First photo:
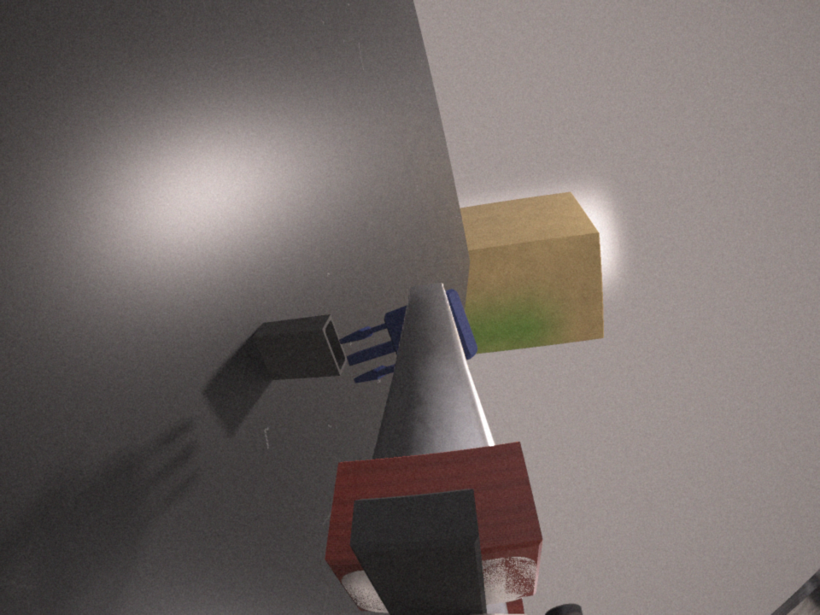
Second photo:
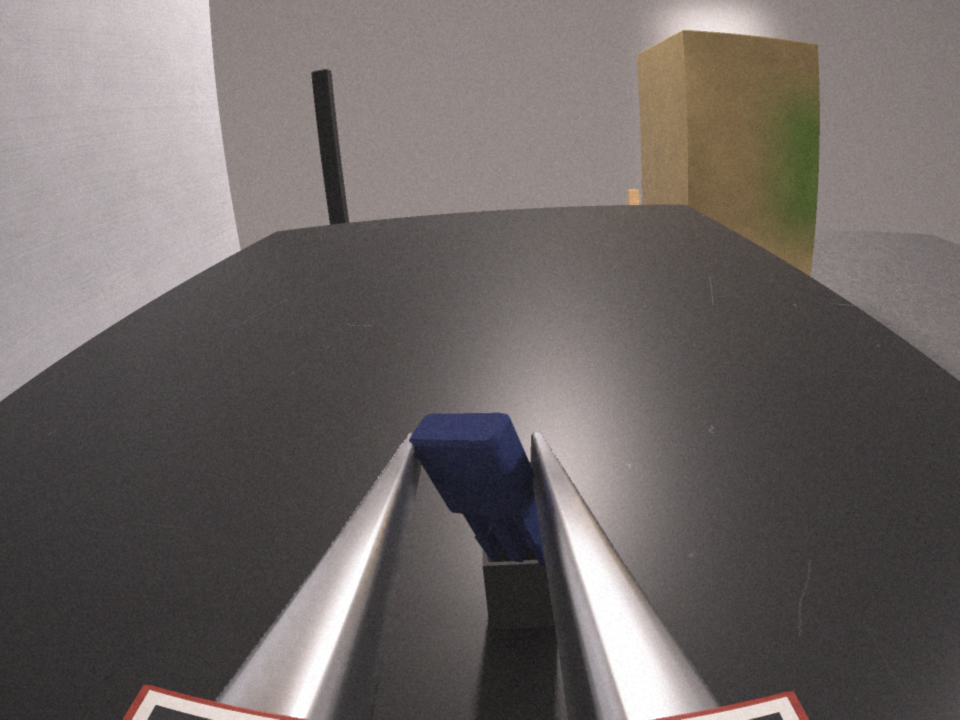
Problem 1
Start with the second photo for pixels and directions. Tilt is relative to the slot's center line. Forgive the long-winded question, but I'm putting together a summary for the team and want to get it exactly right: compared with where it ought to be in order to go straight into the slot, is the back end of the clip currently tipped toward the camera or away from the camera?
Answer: Toward
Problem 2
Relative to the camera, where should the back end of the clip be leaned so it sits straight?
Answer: Away from the camera
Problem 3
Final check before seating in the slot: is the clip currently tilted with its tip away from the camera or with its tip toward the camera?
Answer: It is tilted with its tip 6° away from the camera.
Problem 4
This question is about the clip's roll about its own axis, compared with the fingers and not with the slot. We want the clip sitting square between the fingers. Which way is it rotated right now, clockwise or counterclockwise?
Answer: Right now it's rotated clockwise, by 25°.
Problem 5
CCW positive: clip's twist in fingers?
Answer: -25°
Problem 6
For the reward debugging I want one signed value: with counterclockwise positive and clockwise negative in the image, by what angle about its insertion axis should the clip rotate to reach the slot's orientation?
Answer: 25°
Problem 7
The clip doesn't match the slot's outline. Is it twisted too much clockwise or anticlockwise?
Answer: clockwise
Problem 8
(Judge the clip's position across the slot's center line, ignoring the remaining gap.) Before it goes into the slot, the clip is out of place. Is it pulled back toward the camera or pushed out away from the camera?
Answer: Pulled back
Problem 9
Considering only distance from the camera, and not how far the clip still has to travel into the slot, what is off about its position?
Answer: It is too close to the camera
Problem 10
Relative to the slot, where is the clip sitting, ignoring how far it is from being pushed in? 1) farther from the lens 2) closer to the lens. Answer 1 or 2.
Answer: 2
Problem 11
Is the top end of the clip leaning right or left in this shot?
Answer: Left.
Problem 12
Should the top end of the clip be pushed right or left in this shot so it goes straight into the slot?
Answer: Right.
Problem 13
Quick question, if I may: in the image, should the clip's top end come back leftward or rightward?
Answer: It should come back 16° rightward.
